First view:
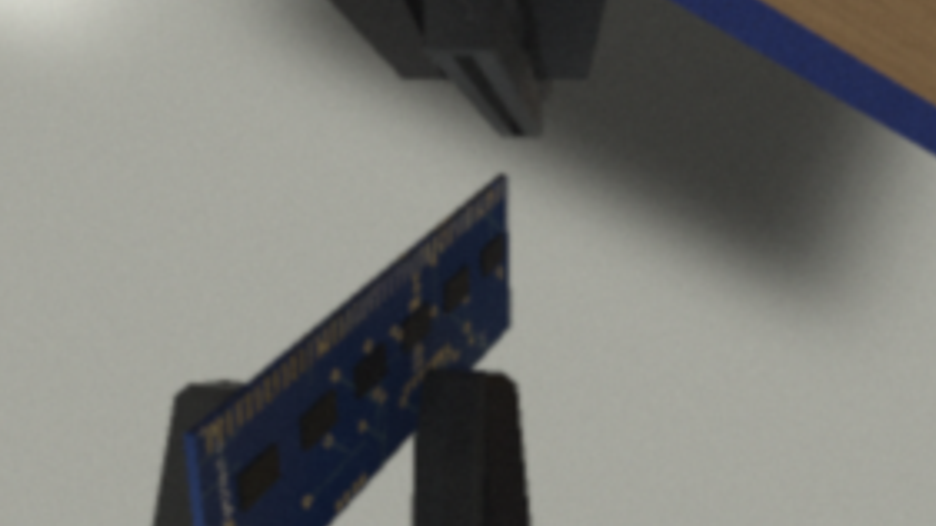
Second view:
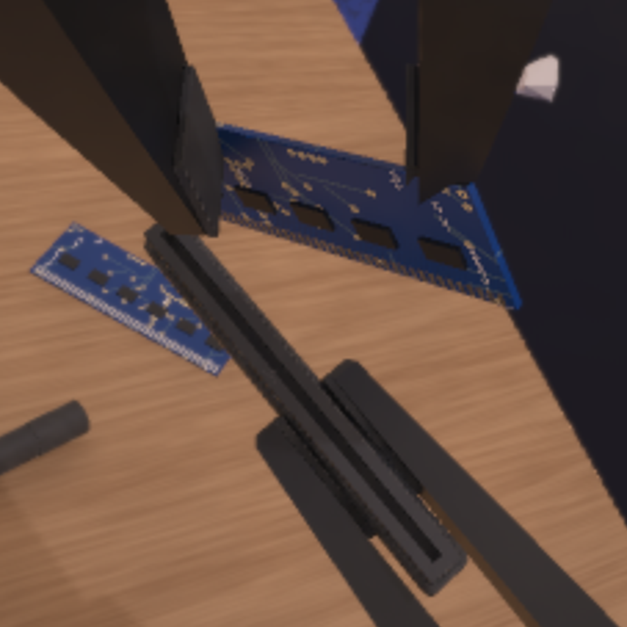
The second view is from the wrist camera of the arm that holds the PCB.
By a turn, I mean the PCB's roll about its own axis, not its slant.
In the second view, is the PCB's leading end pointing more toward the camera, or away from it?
Away
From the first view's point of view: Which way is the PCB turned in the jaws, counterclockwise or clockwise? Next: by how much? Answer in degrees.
Counterclockwise, 31°
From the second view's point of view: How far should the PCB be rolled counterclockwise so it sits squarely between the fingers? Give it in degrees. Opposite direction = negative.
31
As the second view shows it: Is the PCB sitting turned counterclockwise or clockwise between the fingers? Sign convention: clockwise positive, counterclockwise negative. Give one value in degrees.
31
